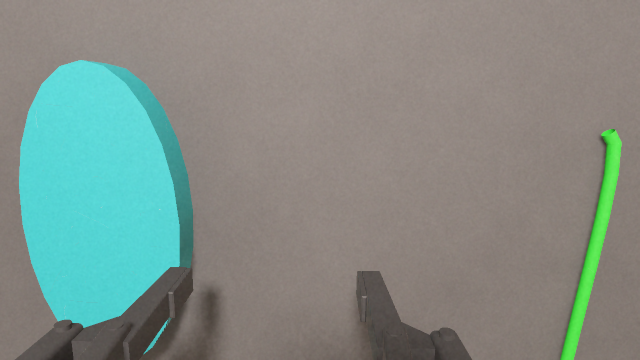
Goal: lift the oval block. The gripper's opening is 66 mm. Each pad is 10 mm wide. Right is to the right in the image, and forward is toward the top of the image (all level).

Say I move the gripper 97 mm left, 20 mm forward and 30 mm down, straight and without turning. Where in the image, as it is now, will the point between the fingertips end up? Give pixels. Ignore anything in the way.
[74, 210]

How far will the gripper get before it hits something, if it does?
About 84 mm

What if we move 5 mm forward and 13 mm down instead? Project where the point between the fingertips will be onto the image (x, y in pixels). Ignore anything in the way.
[277, 255]
